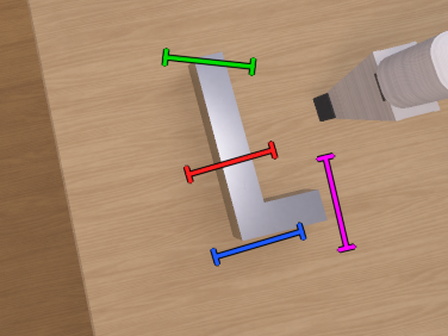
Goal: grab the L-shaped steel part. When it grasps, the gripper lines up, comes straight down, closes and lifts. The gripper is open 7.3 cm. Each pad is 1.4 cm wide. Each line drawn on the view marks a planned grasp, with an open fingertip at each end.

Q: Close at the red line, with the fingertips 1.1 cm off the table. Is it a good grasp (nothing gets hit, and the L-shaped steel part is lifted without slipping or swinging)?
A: Yes
